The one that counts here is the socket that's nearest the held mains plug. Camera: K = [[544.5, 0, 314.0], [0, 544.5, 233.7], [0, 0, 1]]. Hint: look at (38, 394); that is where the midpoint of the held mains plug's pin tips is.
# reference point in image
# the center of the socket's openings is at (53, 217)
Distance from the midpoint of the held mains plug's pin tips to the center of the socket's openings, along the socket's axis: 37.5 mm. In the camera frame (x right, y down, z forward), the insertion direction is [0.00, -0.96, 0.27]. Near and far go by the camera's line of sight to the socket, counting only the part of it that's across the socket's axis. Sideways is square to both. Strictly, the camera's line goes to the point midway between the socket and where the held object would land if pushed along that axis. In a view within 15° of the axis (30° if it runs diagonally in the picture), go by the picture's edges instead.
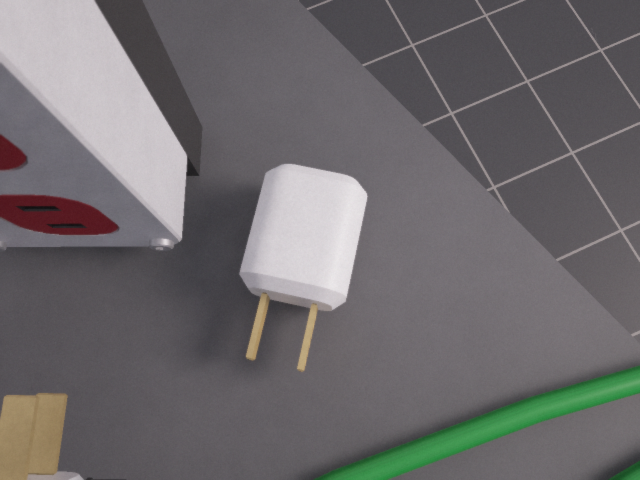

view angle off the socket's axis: 74°
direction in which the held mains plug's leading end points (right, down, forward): [0.03, -0.97, 0.25]
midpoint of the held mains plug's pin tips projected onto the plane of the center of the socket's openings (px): (60, 222)
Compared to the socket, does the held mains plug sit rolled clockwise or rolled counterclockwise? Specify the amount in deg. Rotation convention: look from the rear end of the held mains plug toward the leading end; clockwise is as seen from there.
1° clockwise
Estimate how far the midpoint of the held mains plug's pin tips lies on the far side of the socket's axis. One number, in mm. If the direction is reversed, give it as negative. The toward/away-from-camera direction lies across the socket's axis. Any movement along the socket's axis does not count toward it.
3.3
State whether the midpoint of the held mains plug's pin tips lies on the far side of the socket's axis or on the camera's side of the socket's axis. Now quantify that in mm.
3.3 mm to the far side
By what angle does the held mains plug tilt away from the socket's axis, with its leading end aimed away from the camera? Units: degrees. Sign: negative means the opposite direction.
-2
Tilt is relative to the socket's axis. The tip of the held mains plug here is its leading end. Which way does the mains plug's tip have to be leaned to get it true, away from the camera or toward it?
Away
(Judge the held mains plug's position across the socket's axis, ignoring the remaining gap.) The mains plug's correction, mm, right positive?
-1.5 mm
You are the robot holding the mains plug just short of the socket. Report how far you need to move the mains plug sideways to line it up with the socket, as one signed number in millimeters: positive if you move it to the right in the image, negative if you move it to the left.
-1.5 mm
